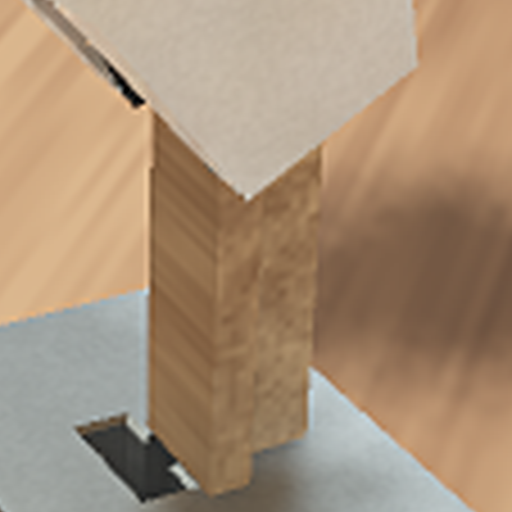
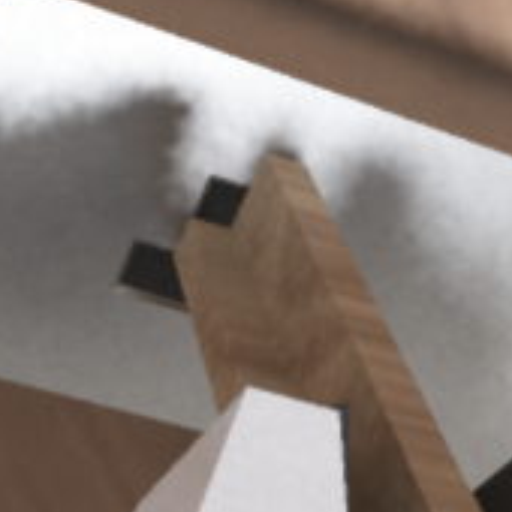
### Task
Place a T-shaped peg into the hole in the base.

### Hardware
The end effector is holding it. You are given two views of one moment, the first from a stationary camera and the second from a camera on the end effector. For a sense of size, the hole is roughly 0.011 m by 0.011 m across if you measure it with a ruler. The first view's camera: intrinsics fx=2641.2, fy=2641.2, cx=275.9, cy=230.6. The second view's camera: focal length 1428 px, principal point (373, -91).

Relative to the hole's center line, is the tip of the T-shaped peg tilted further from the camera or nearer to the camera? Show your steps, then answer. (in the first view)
If it were straight, the T-shaped peg would be seen about 58° from end-on
It's seen about 55° from end-on
Its back end leans 58 - 55 = 3° nearer to the camera, so its tip points further from the camera
So: further
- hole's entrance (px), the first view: (175, 445)
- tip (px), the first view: (236, 442)
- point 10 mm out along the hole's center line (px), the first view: (176, 334)
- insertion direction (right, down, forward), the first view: [-0.02, 0.88, 0.47]
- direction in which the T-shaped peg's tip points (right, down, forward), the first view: [-0.04, 0.86, 0.51]
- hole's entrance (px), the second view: (209, 247)
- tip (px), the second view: (259, 215)
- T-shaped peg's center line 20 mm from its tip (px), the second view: (318, 360)
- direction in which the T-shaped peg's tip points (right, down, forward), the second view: [-0.27, -0.29, 0.92]
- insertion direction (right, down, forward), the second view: [-0.23, -0.26, 0.94]
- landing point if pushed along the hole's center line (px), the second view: (258, 212)
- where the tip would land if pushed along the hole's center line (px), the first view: (236, 447)
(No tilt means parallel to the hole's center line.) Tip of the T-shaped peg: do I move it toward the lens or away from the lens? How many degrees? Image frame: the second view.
Away from the lens, 3°
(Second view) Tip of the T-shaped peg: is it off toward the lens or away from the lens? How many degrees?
Toward the lens, 3°
